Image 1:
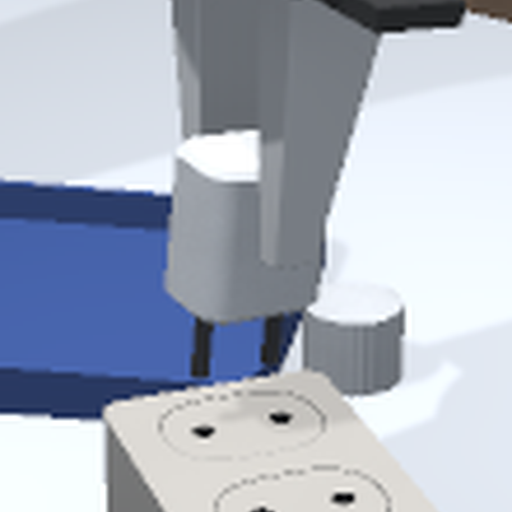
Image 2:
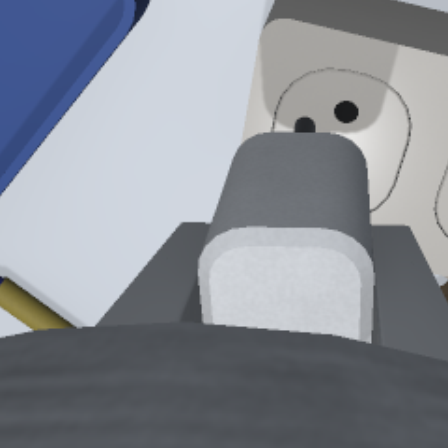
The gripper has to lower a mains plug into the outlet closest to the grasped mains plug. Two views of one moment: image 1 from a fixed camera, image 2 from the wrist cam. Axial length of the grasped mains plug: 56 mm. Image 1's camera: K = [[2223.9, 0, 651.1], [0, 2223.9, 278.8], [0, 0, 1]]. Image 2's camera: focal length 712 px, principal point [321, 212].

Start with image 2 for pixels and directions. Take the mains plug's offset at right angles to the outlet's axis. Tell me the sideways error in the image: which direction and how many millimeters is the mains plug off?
Left, 6 mm
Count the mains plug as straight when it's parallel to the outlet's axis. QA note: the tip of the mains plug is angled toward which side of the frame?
Left
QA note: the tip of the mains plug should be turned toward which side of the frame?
Right
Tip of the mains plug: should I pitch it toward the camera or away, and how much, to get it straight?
Toward, 5°
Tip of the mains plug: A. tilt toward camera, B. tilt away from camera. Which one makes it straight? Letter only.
A
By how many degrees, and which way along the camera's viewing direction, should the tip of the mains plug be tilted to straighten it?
5° toward the camera
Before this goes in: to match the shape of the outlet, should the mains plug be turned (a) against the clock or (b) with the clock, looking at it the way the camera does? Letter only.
b
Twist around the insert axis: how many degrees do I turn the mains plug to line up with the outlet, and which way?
12°, clockwise
